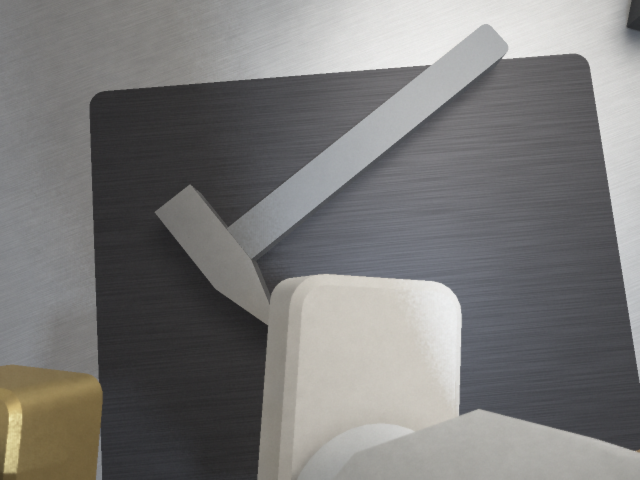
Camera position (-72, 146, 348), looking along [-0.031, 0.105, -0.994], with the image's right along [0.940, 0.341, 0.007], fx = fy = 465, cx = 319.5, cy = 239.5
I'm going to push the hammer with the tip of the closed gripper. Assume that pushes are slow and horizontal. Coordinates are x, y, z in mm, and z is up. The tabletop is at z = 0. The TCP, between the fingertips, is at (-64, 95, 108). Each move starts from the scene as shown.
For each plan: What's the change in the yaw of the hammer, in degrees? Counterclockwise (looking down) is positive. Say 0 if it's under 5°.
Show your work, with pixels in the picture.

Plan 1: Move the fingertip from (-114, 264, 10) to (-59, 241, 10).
Center of mass: (238, 240)
Path: (318, 123) to (377, 176)
Looking along the push, its line passes 104 mm left of the center of mass.
Pushing on the left turns it clockwise.
Answer: -25

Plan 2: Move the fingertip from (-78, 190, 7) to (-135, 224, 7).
Center of mass: (238, 240)
Path: (329, 231) to (273, 164)
Looking along the push, its line passes 55 mm right of the center of mass.
Pushing on the right turns it counterclockwise.
Answer: 41

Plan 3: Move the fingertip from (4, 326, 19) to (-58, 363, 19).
Center of mass: (238, 240)
Path: (497, 95) to (433, 23)
Looking along the push, its line passes 214 mm right of the center of mass.
Pushing on the right turns it counterclockwise.
Answer: 17

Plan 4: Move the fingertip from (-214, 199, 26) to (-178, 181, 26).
Center of mass: (238, 240)
Path: (154, 152) to (192, 192)
The line of the push goes through the center of mass.
That leaves almost no lever to turn it.
Answer: 0

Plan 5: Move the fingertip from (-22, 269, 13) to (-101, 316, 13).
Center of mass: (238, 240)
Path: (437, 157) to (358, 65)
Looking along the push, its line passes 152 mm right of the center of mass.
Pushing on the right turns it counterclockwise.
Answer: 26
